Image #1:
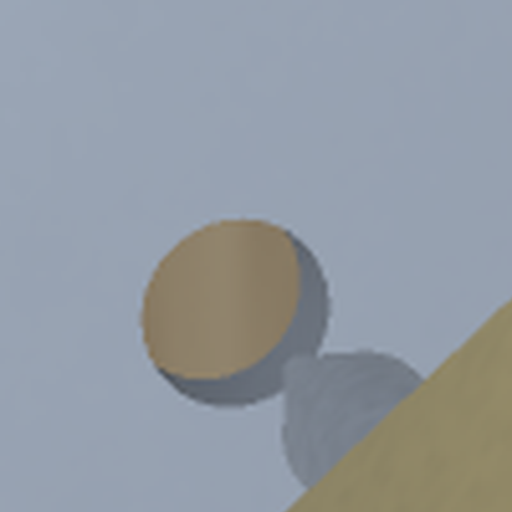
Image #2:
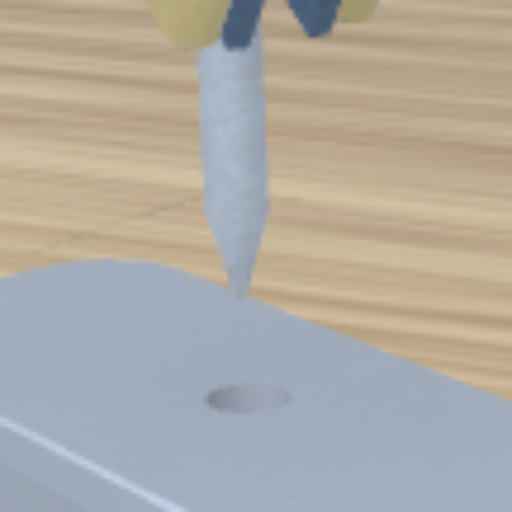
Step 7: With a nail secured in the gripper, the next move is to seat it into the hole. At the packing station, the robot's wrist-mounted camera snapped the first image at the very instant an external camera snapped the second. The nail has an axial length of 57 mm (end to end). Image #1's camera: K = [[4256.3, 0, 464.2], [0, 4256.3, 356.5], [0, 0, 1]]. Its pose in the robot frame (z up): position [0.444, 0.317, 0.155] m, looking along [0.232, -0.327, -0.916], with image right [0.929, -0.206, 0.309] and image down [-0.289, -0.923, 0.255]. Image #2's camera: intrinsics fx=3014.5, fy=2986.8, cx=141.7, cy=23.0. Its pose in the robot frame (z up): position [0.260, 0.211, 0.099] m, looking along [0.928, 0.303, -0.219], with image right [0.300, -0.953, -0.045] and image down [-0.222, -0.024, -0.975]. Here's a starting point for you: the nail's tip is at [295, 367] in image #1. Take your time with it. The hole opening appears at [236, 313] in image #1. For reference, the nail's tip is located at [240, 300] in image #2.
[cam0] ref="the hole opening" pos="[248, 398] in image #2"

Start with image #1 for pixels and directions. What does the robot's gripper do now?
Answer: It's lined up and straight, so guide it straight in.
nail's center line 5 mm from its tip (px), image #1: [338, 408]
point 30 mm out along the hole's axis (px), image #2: [233, 20]
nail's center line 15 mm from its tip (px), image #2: [232, 111]
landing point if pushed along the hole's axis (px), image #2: [244, 398]
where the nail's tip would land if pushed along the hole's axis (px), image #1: [231, 307]
